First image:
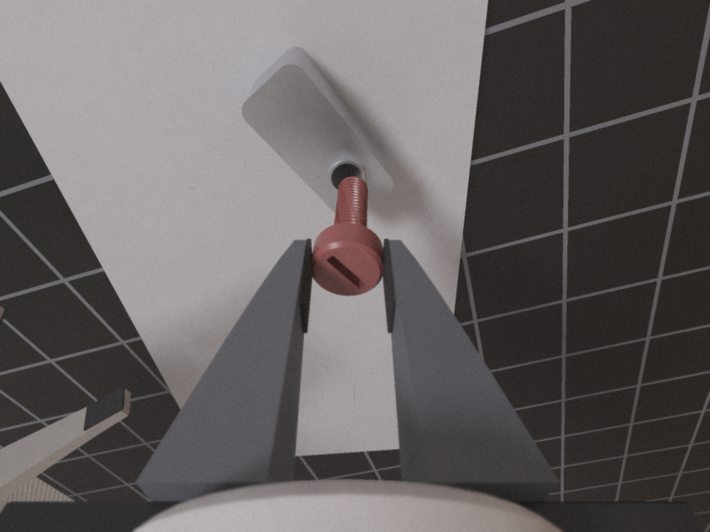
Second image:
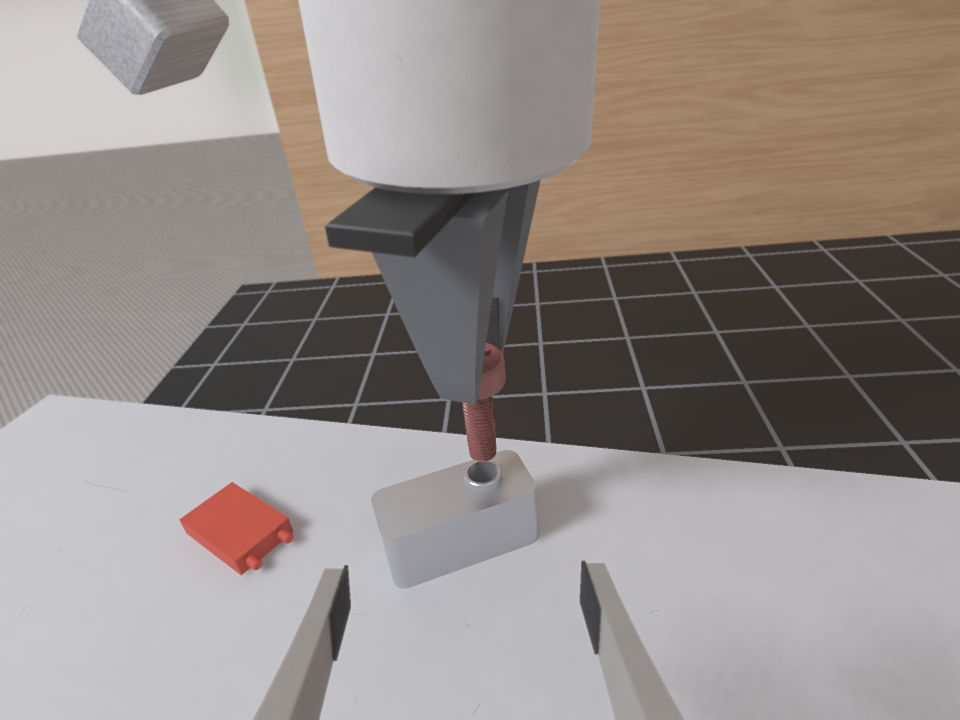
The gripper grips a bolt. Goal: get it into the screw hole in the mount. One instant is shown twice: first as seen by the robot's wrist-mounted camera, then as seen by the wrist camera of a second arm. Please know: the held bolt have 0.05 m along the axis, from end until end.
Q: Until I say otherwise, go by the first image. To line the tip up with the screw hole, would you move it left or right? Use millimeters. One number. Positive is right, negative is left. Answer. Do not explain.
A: -2.3

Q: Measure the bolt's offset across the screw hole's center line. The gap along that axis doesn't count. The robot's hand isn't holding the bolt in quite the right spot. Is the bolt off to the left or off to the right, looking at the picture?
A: It's off to the right.

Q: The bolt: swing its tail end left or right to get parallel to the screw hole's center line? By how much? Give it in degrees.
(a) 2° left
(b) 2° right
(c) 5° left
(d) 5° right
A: d

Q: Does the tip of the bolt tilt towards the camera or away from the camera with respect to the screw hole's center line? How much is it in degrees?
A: towards, 3°

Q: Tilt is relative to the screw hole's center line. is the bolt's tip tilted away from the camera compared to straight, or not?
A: no
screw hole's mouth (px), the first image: (346, 178)
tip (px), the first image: (353, 188)
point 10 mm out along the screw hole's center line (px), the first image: (347, 189)
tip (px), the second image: (482, 452)
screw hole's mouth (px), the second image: (482, 471)
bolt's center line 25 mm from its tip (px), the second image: (478, 407)
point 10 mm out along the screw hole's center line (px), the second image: (480, 453)
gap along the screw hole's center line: 8.9 mm
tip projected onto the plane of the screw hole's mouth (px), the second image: (485, 468)
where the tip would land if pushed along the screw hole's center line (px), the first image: (352, 178)

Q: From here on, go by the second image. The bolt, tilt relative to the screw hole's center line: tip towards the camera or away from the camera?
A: away

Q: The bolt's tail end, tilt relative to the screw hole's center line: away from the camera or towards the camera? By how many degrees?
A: towards, 6°
